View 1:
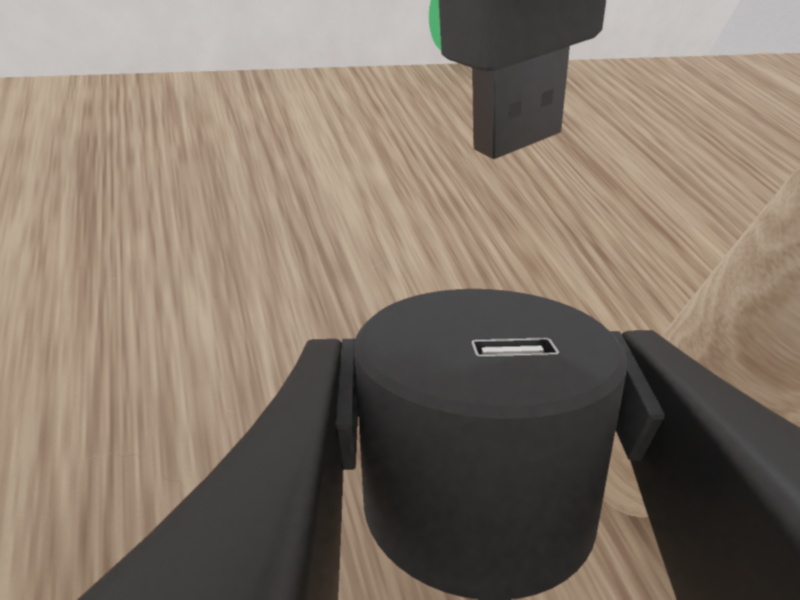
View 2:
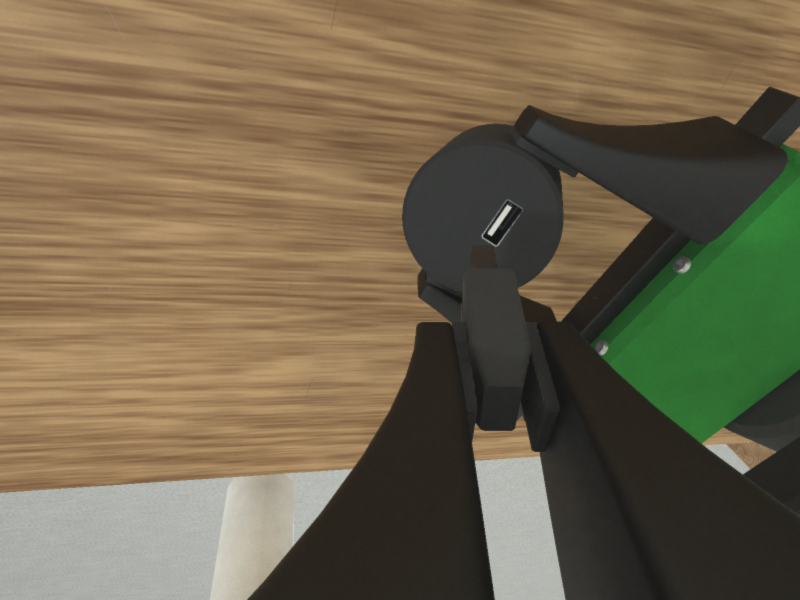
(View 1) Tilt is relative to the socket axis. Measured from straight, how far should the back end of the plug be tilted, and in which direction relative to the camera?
19°, away from the camera
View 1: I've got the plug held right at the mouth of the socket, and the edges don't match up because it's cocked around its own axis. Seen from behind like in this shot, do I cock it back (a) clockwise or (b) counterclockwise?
a
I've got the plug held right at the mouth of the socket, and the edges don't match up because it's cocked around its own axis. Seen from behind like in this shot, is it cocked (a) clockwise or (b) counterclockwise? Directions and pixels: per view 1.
b
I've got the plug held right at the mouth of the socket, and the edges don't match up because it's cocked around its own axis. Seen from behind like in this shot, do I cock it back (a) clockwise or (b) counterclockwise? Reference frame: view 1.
a
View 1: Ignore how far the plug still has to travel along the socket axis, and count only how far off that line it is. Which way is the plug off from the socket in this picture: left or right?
left
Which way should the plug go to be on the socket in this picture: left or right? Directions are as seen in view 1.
right
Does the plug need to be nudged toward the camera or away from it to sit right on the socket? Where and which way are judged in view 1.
Toward it
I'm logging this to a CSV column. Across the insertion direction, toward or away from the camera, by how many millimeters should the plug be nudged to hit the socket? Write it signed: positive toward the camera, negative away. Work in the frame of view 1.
0.8
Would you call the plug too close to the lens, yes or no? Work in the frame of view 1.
No
